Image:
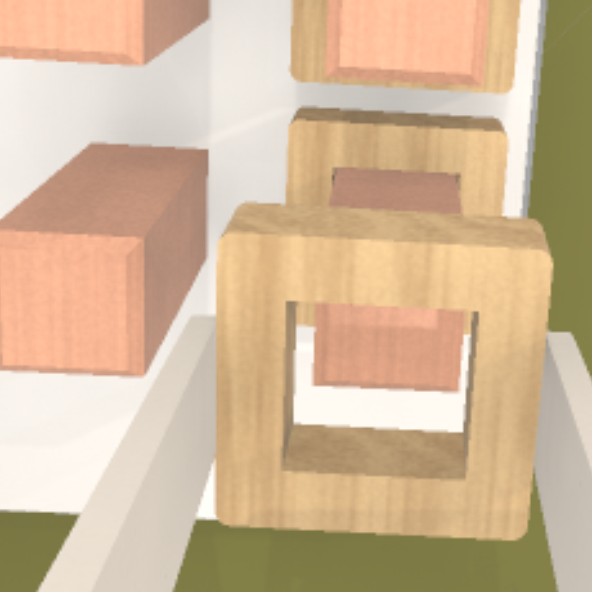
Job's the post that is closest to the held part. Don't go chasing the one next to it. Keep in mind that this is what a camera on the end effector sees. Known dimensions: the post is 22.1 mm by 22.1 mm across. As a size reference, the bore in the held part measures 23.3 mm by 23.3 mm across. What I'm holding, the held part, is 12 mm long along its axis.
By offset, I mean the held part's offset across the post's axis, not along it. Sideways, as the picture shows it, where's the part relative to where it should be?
Too far left

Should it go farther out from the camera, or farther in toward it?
Farther out from the camera, 2.0 mm.

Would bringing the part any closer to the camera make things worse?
Yes
